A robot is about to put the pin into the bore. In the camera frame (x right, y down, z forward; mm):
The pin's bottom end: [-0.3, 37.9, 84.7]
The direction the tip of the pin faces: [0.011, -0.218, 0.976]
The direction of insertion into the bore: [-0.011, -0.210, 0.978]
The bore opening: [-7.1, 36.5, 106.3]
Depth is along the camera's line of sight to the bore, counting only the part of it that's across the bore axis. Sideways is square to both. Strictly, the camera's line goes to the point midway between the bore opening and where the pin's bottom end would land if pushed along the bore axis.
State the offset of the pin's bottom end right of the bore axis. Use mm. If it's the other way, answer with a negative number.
6.4
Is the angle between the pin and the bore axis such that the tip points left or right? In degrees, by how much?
right, 1°
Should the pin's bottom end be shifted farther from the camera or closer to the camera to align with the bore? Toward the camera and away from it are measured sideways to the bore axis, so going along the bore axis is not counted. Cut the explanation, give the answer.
farther
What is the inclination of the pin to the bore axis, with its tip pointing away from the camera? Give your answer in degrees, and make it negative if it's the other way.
-1
